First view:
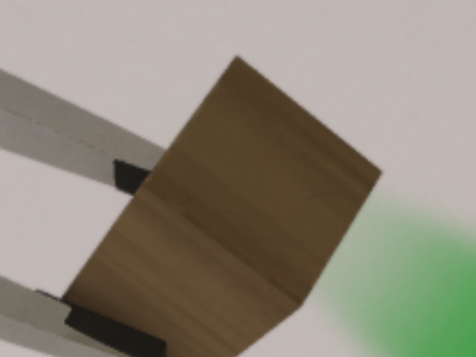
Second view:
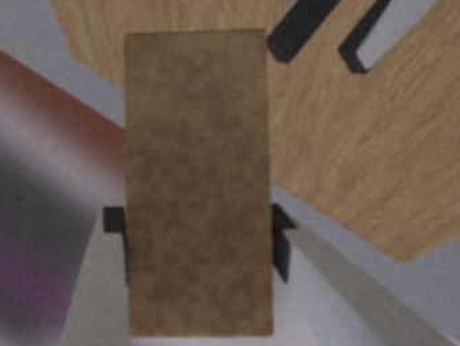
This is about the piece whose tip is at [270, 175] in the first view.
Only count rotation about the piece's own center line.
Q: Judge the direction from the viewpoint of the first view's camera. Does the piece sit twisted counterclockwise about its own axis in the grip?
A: no
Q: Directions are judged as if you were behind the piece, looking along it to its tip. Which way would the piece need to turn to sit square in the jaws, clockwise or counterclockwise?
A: clockwise
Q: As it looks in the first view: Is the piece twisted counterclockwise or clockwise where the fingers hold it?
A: clockwise
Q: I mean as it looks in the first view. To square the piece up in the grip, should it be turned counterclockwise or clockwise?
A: counterclockwise
